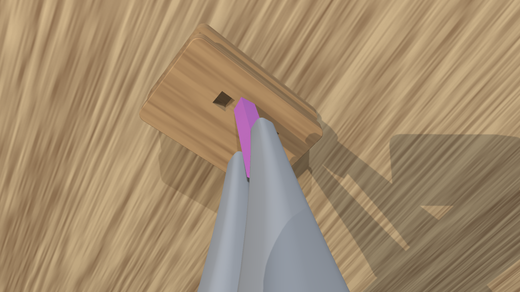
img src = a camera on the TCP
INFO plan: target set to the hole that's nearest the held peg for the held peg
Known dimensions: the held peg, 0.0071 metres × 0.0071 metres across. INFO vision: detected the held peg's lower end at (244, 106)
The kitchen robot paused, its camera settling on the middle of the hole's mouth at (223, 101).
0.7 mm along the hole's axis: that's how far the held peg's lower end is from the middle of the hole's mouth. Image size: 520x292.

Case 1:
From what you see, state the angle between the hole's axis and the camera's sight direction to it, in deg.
25°

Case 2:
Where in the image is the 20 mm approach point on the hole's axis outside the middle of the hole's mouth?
(221, 121)

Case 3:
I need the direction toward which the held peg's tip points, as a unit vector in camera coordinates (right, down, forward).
[-0.13, -0.42, 0.90]

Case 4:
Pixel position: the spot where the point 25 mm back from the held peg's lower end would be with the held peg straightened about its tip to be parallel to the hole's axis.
(244, 133)

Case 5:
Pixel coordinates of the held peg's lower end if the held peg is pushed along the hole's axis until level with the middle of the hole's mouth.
(244, 106)

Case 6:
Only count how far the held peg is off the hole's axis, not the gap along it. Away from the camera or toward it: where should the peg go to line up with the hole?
Toward it

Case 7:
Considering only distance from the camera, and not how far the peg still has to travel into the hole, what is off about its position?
It is too far from the camera

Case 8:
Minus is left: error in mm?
9.5 mm

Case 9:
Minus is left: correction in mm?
-9.5 mm

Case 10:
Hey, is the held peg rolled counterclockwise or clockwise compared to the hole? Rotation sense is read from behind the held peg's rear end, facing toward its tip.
counterclockwise

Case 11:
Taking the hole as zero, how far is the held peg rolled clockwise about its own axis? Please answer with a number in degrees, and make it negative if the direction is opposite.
-8

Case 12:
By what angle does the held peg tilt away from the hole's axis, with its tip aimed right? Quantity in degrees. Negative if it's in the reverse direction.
-5

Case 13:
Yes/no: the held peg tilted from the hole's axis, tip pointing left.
yes

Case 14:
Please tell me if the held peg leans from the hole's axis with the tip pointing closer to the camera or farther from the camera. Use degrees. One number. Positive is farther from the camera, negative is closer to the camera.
+7

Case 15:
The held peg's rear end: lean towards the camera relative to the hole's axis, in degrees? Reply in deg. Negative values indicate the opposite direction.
+7
